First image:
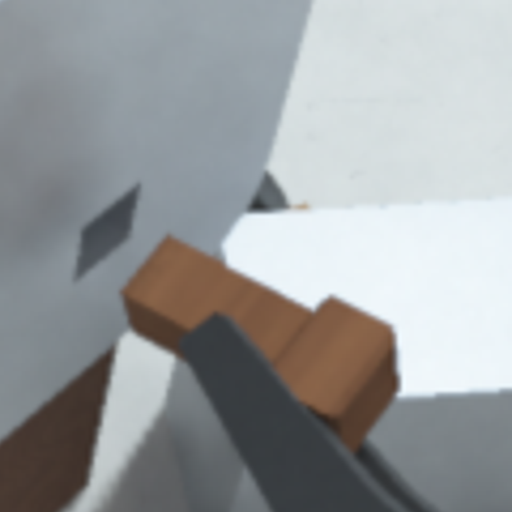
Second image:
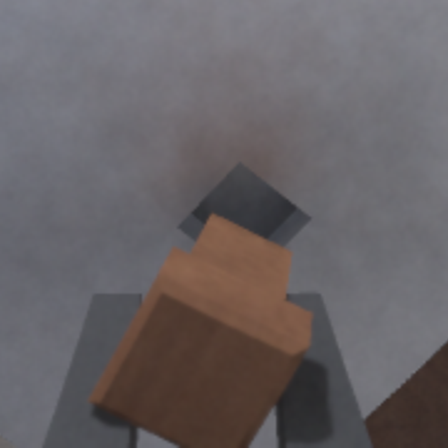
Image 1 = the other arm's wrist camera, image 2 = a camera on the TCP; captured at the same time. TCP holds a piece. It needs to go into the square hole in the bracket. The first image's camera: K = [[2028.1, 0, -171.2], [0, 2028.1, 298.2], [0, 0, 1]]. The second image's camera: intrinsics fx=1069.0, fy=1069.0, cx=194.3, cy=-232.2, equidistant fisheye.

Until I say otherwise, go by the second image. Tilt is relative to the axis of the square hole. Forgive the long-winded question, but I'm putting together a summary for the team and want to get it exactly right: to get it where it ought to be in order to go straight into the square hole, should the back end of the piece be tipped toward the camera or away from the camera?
Away
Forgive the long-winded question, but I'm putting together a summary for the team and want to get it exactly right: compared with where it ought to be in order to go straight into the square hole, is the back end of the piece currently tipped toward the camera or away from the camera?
Toward
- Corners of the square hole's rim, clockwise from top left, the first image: (82,227), (141,180), (129,237), (72,284)
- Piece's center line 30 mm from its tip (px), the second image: (198,369)
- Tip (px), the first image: (149,283)
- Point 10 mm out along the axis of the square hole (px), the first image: (166,276)
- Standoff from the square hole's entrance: 9.2 mm
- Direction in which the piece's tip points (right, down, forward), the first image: [-0.73, -0.44, 0.53]
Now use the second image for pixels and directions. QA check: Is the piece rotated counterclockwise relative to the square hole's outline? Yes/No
Yes
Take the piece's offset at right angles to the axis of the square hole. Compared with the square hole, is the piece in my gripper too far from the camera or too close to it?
It's too far from the camera.
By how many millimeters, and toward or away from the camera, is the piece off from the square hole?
1.9 mm away from the camera.
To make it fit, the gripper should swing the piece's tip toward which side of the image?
Left
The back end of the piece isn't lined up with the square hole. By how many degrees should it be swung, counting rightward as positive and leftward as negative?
+5°
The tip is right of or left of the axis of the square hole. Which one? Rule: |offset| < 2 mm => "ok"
ok
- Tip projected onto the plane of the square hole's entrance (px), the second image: (232,237)
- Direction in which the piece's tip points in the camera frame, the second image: [0.13, 0.16, 0.98]
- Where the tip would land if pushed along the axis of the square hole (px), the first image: (94,243)
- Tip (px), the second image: (231,269)
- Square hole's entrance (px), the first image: (106,232)
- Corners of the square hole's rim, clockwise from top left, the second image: (239,161), (312,218), (248,282), (176,227)
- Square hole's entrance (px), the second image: (244,223)
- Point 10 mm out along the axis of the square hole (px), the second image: (244,257)
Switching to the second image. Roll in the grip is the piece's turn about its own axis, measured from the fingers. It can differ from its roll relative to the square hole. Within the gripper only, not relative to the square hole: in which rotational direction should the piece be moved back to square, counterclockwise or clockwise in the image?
Counterclockwise
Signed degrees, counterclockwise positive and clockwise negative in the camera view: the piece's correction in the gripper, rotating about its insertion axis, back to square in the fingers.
27°
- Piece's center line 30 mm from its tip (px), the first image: (352,393)
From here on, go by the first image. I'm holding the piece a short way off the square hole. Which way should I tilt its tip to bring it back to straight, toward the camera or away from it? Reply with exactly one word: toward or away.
toward
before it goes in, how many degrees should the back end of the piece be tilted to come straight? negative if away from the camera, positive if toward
-6°
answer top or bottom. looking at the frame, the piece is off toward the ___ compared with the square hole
bottom
